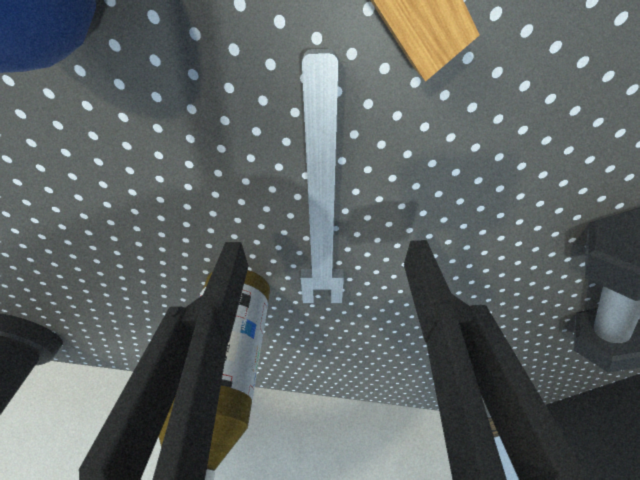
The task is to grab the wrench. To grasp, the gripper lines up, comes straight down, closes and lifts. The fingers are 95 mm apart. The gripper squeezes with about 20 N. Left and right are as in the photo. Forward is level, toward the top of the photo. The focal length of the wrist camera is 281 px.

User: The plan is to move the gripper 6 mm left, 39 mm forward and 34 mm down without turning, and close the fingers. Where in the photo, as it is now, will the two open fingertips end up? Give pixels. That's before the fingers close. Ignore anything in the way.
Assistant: (234, 165) and (398, 163)

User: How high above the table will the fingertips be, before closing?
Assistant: 6 mm

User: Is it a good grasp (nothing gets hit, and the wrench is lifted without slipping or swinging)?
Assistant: Yes.

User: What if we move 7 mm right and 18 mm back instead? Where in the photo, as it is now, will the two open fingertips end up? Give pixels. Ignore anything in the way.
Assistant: (261, 273) and (411, 272)

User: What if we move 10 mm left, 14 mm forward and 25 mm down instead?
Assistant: (232, 209) and (385, 207)

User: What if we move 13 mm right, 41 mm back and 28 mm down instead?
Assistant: (278, 264) and (403, 263)

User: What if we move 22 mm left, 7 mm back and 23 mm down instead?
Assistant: (220, 236) and (363, 235)
